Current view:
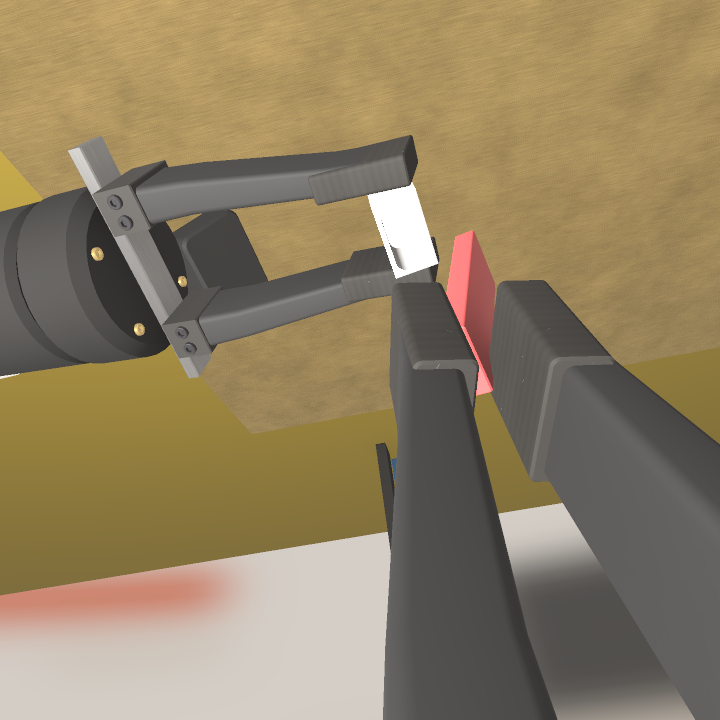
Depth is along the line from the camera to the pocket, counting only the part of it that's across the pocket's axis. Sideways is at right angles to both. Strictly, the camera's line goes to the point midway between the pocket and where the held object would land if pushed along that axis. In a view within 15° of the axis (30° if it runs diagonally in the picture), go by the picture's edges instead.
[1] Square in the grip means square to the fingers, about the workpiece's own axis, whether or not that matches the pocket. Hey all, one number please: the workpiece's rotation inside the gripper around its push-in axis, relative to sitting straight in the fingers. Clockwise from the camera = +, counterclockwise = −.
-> -26.9°

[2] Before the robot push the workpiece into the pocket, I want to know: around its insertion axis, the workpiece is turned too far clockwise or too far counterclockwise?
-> Too far counterclockwise

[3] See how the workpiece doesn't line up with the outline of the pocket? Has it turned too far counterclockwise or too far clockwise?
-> counterclockwise

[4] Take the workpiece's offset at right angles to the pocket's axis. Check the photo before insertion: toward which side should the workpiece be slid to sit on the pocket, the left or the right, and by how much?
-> The left, 14.9 mm

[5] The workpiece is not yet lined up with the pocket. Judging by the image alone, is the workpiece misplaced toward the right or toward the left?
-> Toward the right

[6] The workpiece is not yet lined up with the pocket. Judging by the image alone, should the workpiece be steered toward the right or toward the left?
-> Toward the left

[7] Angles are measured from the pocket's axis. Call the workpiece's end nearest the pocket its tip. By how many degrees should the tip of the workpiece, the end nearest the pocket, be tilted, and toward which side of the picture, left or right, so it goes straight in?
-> 15.2° to the left
